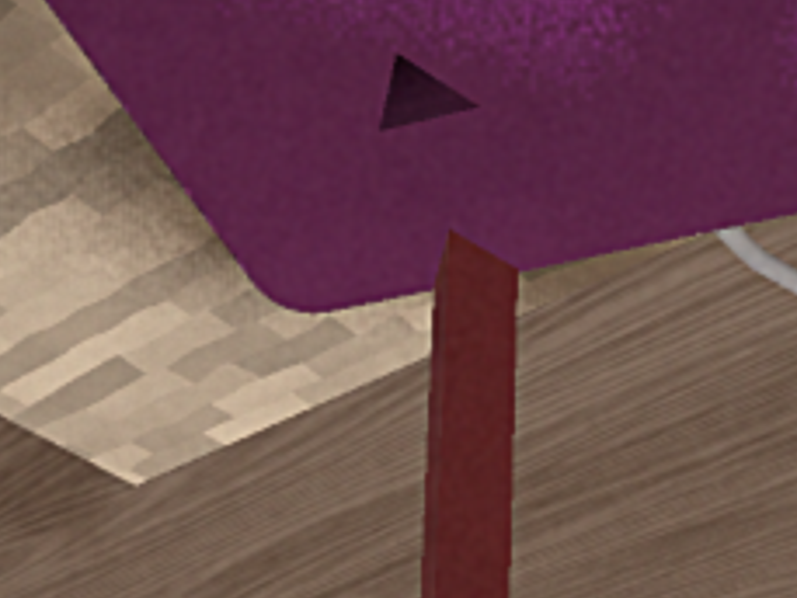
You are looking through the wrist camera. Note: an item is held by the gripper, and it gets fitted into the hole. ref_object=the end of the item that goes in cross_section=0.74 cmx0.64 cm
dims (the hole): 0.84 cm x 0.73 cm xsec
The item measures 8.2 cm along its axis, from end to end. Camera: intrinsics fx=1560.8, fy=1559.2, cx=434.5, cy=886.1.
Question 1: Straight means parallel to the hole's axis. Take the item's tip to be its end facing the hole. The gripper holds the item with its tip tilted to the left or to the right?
The tip is tilted to the right.
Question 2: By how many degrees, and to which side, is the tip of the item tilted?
2° to the right
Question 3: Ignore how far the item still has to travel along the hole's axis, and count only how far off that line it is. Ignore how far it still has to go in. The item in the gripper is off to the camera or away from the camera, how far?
Away from the camera, 10.1 mm.
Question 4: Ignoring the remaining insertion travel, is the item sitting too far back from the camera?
Yes.
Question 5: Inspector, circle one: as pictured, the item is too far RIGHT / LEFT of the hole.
Right
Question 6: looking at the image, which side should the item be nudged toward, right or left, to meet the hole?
left
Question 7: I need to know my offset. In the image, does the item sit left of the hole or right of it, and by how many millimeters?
Right of it, 3.8 mm
